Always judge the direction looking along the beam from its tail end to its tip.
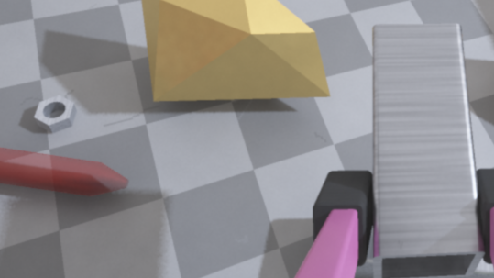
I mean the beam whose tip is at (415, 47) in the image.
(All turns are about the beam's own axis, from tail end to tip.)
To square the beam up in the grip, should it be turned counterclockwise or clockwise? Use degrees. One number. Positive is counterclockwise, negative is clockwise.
3.8
